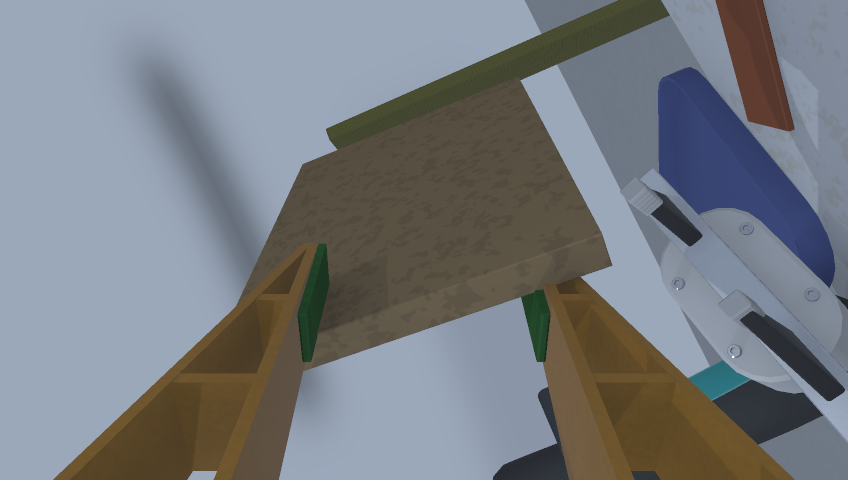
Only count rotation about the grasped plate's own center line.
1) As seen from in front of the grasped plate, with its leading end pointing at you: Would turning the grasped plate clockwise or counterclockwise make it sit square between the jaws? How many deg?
22.6° counterclockwise

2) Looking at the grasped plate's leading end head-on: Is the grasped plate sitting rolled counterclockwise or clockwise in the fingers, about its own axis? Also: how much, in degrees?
22.6° clockwise

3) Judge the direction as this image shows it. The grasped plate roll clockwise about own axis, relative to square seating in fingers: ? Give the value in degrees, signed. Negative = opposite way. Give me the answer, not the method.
-22.6
